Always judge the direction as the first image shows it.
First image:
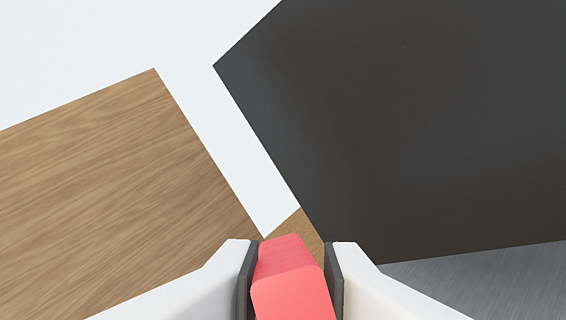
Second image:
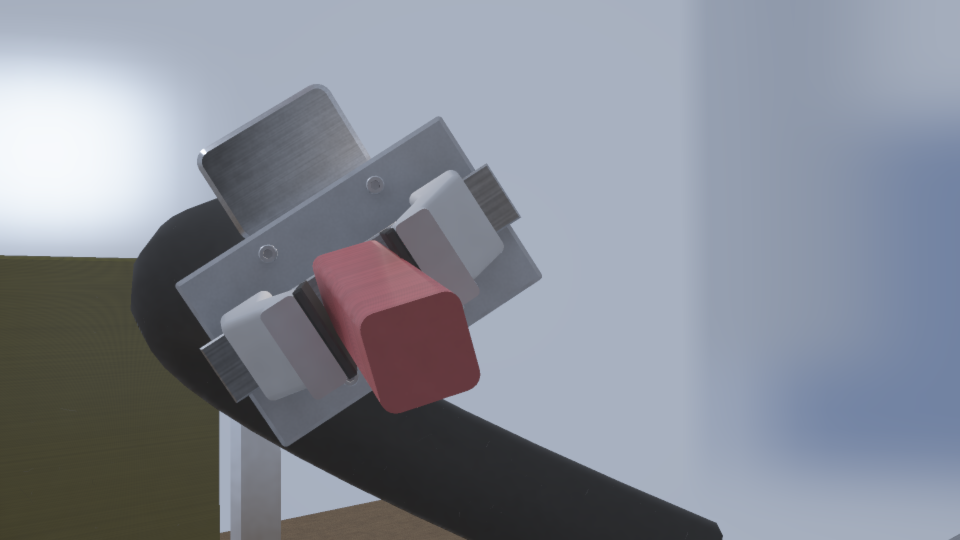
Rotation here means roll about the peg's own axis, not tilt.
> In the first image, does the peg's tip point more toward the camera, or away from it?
away

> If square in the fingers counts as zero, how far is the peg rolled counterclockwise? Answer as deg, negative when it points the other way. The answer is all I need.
17
